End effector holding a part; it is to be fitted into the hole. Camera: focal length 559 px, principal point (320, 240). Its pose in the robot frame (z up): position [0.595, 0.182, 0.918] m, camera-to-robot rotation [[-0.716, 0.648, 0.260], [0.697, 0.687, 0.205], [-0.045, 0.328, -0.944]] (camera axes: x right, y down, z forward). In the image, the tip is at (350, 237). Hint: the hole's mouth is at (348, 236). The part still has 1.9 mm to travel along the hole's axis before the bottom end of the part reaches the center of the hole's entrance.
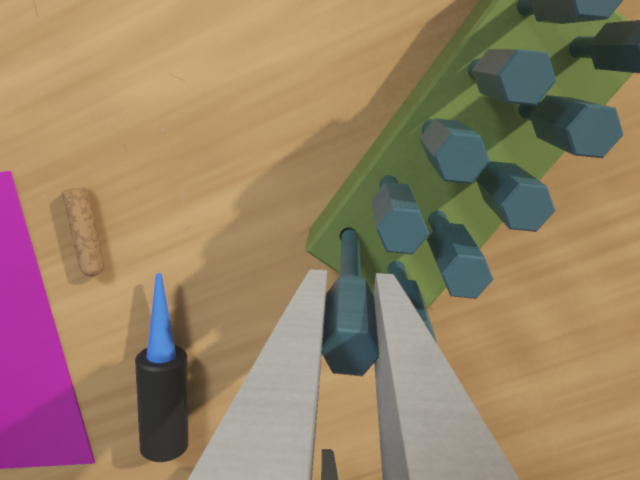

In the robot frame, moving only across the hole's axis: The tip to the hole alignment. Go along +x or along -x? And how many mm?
0.5 mm +x

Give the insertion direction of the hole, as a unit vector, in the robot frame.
[0.00, 0.00, -1.00]

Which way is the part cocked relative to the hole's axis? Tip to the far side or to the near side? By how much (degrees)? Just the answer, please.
1.4° to the near side

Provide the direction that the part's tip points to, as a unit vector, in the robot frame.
[-0.02, -0.01, -1.00]

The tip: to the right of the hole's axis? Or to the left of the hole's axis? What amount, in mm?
0.5 mm right

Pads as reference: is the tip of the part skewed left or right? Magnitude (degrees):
0.3° right

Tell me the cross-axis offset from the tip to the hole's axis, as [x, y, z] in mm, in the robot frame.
[0.5, -0.3, 0.0]

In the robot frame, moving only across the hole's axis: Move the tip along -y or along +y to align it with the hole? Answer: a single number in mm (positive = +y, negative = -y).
-0.3
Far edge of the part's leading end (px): (350, 245)
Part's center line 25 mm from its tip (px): (350, 268)
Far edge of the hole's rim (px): (348, 244)
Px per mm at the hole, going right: 3.1
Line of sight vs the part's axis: 20.3°
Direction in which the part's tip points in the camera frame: [0.05, -0.35, 0.94]
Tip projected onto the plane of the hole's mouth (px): (350, 235)
